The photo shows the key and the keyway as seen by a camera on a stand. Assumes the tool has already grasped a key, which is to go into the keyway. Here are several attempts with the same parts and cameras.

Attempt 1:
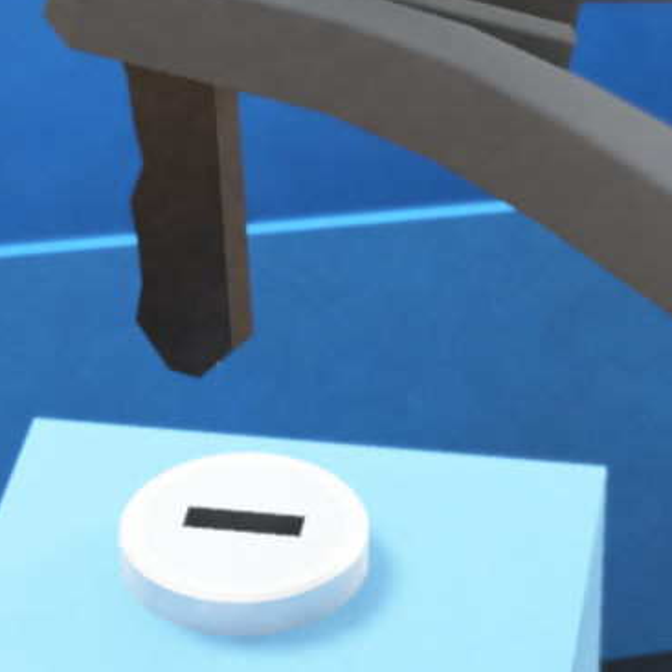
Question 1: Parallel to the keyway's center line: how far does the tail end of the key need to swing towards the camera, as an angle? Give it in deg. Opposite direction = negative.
+3
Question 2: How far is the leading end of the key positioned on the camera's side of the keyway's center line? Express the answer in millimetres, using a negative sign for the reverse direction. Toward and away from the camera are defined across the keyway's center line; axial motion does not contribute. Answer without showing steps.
+7.6
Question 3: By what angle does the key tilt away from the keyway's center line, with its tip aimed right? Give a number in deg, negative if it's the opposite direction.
+2
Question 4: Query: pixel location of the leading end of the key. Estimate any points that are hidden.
(194, 365)
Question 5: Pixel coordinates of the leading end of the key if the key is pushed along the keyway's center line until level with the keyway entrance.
(201, 588)

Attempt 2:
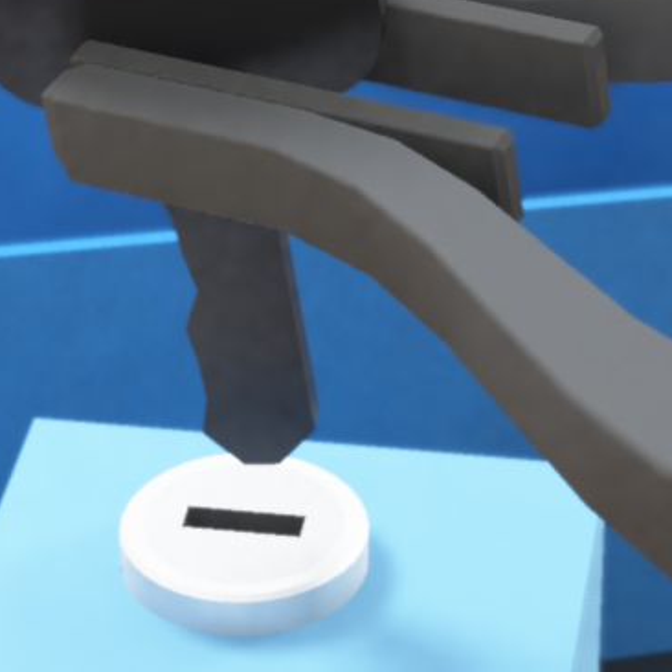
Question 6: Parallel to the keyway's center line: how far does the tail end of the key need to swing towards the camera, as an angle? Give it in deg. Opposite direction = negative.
-4
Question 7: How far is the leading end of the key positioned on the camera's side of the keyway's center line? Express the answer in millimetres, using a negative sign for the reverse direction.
+0.9
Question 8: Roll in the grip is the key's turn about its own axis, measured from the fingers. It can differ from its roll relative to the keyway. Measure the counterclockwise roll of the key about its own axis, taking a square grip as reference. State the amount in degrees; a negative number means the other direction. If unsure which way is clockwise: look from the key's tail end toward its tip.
+23
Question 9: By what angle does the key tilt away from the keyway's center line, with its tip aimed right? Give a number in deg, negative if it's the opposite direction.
+8
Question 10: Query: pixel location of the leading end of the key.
(264, 454)
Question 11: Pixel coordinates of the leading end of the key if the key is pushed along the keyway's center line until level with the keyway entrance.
(266, 529)

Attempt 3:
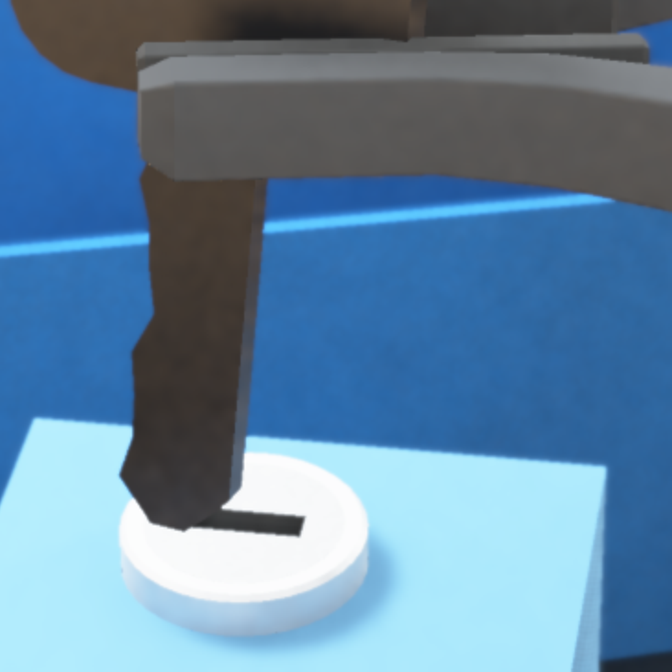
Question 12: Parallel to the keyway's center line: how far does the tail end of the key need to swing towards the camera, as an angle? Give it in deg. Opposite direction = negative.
+8
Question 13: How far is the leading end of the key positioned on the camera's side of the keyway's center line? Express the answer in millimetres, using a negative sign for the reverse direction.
+12.3
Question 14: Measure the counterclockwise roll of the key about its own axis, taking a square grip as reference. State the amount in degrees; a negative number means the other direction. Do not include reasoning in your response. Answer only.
-25
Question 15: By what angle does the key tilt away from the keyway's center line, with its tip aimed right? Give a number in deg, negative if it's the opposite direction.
-6
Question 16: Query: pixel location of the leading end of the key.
(174, 520)
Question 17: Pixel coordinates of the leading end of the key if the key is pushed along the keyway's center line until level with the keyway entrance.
(178, 631)

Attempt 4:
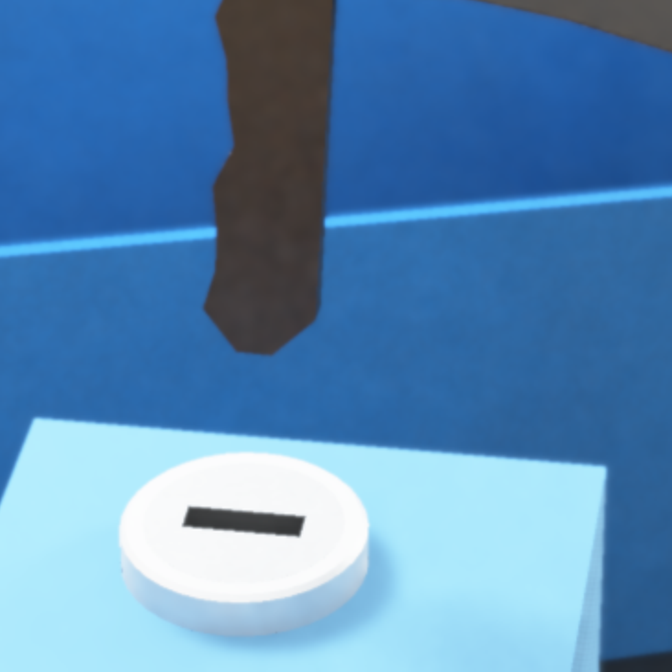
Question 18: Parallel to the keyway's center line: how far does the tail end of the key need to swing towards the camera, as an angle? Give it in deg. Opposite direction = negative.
+9
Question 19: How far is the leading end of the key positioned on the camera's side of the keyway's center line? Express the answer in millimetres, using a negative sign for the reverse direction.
-2.6
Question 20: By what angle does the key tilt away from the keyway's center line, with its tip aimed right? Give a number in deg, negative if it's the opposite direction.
-4
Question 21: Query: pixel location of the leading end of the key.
(256, 347)
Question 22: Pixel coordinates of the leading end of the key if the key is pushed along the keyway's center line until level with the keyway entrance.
(260, 499)

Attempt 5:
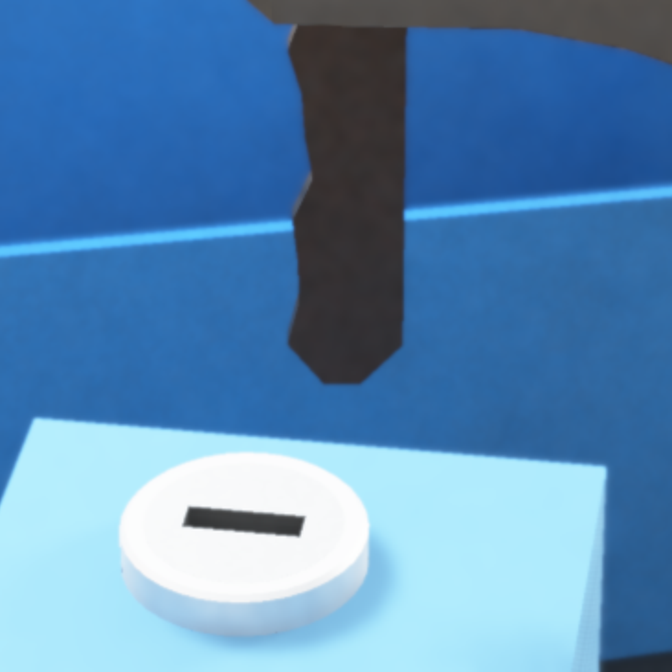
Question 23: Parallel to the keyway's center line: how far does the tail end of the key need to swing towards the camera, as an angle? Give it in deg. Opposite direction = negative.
+8
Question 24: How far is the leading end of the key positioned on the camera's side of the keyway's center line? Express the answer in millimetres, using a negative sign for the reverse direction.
+1.1
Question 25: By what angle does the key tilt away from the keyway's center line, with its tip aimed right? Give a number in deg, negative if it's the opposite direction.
-1
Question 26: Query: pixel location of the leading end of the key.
(342, 377)
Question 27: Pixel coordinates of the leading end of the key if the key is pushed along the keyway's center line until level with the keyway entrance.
(343, 529)

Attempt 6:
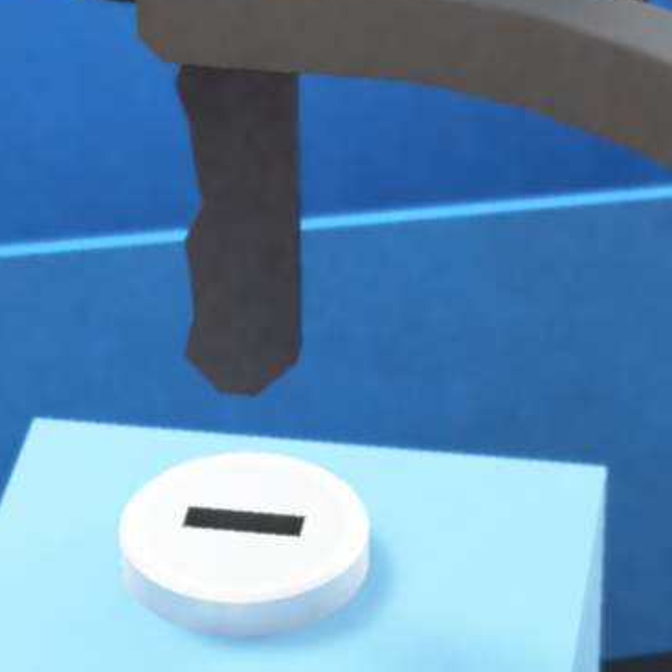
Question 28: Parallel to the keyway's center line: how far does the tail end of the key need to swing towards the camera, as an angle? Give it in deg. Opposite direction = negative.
0
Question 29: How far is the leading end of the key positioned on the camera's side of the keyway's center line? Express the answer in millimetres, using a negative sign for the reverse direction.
0.0
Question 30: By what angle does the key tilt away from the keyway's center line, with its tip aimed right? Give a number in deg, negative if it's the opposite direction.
0
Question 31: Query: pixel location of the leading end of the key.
(240, 385)
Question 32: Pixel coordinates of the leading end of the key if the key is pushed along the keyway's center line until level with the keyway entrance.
(243, 522)

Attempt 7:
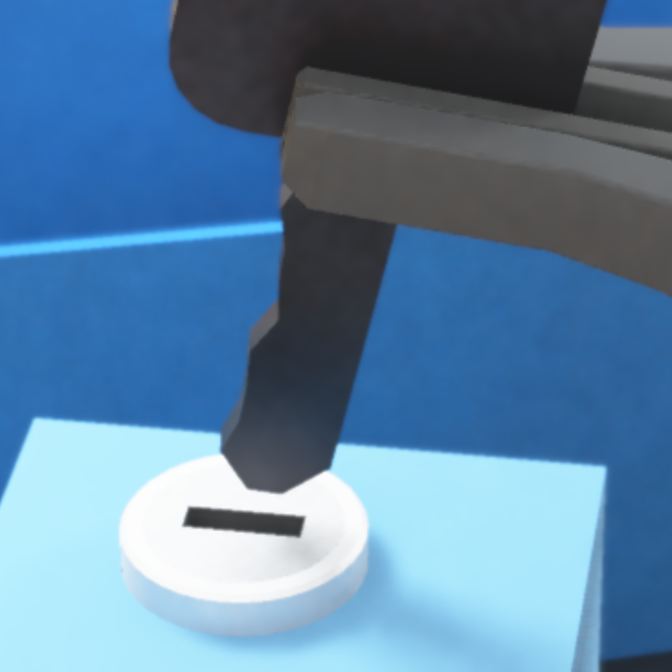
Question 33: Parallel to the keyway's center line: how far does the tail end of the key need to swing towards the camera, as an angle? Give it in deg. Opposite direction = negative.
-5
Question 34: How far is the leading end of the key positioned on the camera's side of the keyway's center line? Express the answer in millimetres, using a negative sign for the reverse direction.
-0.6
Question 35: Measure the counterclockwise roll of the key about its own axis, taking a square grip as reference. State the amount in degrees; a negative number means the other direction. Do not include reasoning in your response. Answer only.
+1
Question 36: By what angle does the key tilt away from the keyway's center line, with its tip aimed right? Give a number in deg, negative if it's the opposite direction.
-12
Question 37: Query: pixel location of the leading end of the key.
(264, 481)
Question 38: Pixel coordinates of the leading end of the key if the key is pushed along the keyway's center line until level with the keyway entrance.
(265, 516)

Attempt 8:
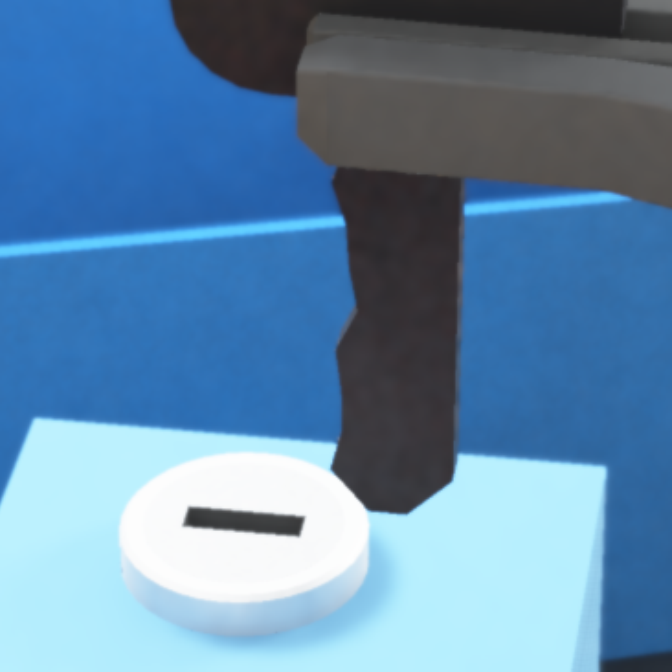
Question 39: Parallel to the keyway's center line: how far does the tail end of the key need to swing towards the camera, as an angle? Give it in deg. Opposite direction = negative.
0
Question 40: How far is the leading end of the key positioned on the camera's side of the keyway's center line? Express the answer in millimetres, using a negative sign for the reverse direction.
+20.6
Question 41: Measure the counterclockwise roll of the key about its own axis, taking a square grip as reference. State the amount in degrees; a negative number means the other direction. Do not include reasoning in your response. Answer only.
0
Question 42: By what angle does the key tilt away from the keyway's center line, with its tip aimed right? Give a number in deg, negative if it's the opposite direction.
-1
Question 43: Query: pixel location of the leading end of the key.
(390, 502)
